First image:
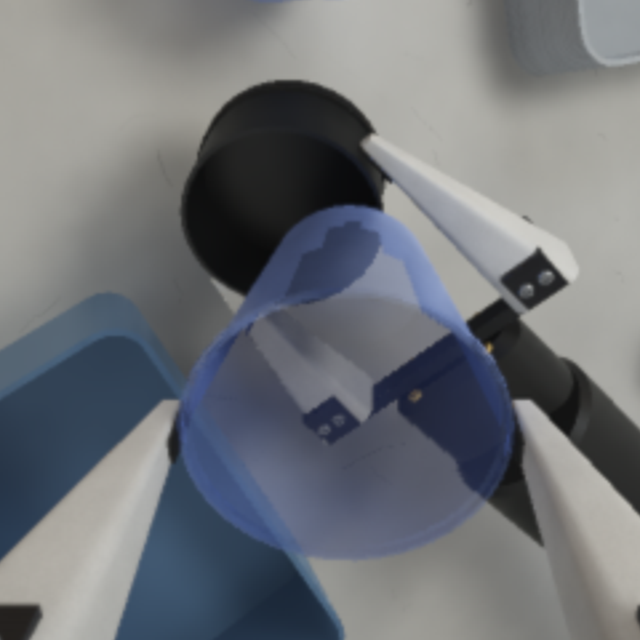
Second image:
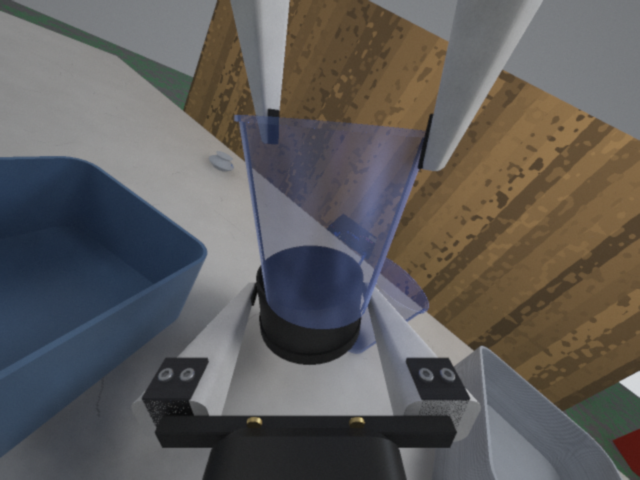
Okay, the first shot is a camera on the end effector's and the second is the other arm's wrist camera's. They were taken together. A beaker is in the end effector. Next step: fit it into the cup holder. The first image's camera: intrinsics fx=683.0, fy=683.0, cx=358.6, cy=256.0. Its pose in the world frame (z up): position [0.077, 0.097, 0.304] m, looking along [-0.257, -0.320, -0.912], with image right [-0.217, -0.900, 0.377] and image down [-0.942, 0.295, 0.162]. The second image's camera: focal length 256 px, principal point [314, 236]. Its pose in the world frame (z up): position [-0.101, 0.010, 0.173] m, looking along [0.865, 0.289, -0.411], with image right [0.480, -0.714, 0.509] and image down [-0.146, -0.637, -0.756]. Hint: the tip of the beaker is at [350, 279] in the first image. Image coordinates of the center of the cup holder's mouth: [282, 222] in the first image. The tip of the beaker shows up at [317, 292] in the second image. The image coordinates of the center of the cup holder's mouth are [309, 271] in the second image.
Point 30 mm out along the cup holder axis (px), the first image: [273, 272]
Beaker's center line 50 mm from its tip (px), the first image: [348, 363]
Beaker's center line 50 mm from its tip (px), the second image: [326, 199]
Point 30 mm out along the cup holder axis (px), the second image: [309, 229]
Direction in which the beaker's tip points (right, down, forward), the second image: [-0.08, 0.92, 0.39]
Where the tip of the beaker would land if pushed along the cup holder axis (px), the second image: [317, 303]
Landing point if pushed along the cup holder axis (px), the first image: [350, 267]
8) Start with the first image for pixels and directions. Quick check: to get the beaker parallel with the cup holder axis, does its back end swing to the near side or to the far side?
Far side
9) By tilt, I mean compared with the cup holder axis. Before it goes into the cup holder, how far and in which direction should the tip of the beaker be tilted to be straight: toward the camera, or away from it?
7° toward the camera
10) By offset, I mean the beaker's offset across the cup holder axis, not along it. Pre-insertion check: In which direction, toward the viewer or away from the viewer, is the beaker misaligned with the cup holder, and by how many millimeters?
Away from the viewer, 14.9 mm
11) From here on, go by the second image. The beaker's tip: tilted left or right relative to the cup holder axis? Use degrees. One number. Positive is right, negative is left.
-5
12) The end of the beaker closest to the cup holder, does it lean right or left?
It leans left.
